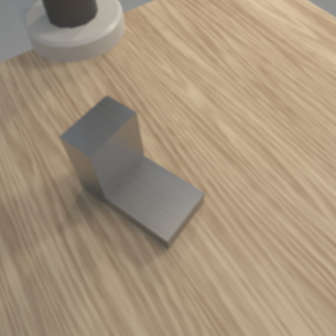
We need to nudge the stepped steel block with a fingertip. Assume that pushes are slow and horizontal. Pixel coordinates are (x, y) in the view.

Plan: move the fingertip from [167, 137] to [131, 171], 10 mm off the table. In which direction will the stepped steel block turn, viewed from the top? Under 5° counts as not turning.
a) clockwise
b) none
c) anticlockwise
b
